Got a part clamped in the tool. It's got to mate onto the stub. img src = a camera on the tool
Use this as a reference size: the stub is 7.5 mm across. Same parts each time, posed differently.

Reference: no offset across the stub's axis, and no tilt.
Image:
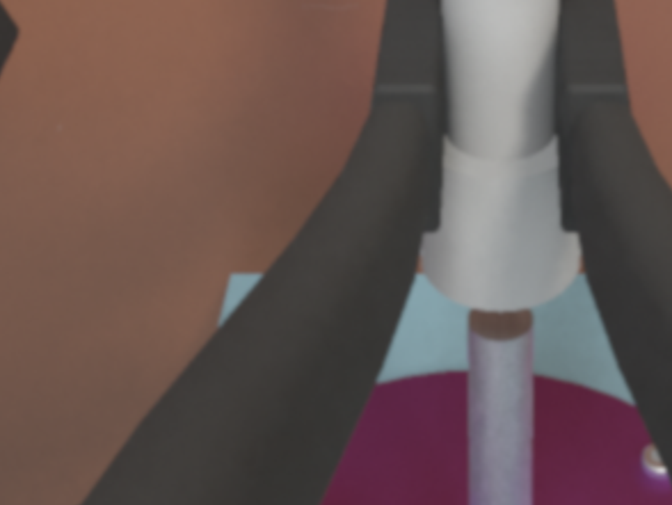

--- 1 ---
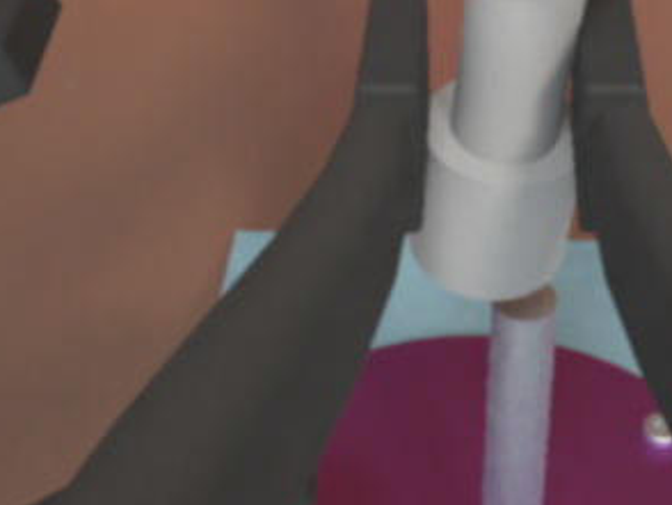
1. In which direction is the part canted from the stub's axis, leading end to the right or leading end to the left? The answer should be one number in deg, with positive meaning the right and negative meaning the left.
-5

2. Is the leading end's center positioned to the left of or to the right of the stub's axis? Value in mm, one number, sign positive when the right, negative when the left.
-4.7
